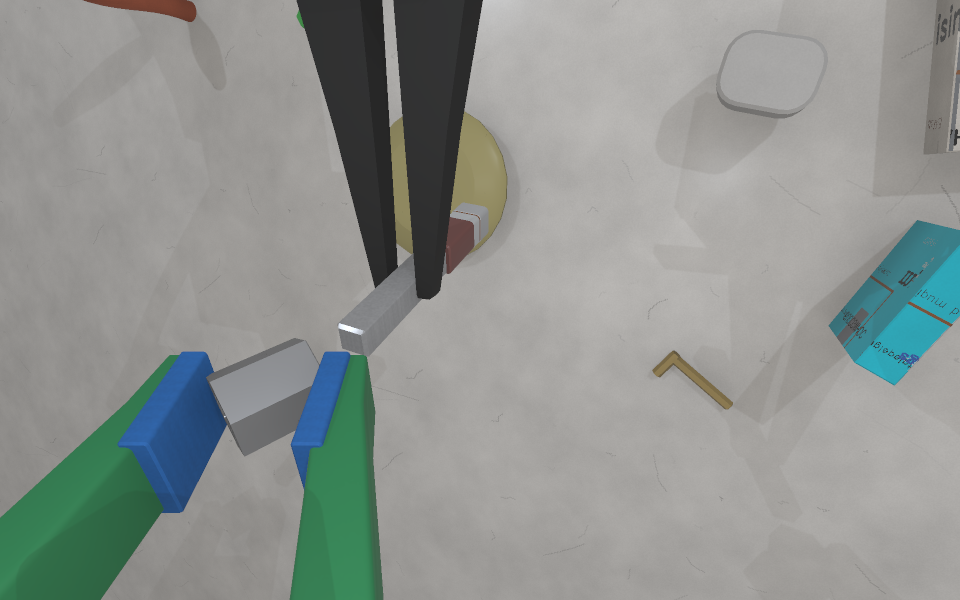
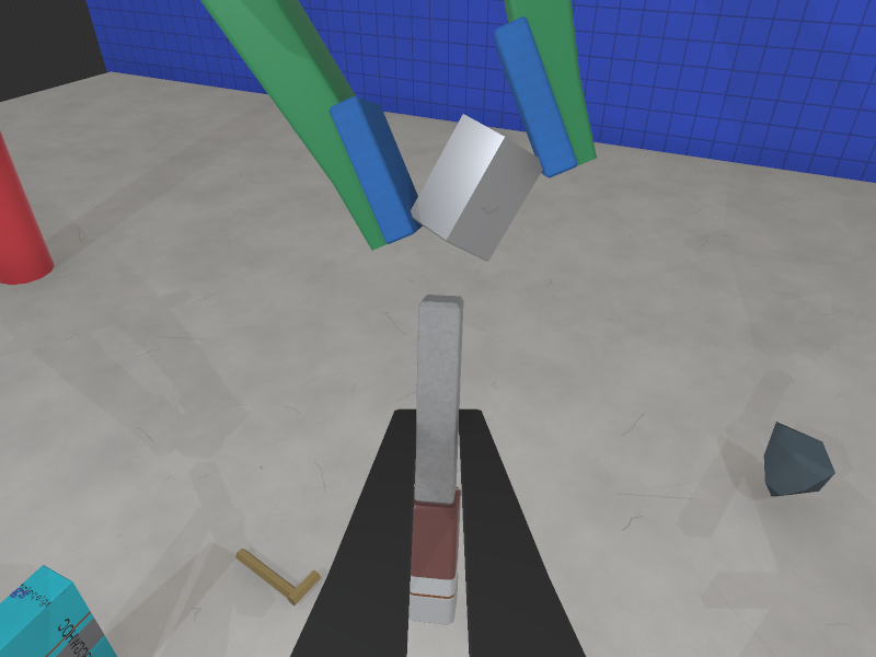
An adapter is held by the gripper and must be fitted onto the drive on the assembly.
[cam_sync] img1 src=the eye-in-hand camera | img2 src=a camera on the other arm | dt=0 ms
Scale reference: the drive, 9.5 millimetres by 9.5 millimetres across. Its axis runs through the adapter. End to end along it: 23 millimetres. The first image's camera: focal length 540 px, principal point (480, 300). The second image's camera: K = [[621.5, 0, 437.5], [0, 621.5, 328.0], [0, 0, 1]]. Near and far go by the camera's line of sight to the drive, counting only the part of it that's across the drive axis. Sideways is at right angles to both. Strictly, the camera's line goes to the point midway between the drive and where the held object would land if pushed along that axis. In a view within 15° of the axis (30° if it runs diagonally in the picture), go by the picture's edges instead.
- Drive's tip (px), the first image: (351, 342)
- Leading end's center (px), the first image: (315, 372)
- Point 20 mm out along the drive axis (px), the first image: (305, 388)
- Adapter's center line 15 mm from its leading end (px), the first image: (258, 399)
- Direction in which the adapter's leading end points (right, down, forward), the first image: [0.79, -0.38, 0.49]
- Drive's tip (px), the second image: (441, 298)
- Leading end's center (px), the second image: (450, 236)
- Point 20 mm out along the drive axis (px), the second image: (444, 209)
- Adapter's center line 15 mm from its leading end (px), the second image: (484, 175)
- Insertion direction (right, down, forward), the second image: [-0.03, 0.96, 0.26]
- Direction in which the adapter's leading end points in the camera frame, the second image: [-0.49, 0.83, 0.26]
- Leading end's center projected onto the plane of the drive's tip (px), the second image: (448, 298)
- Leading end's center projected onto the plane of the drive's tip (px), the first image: (347, 341)
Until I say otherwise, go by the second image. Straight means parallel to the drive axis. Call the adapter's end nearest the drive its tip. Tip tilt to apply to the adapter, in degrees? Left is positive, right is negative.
-28°
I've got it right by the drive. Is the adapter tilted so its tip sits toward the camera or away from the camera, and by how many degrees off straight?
Tip away from the camera, 2°
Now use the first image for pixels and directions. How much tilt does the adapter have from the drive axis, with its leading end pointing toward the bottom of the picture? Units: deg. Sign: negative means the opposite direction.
20
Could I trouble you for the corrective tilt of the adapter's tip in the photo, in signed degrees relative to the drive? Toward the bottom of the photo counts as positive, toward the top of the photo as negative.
-20°
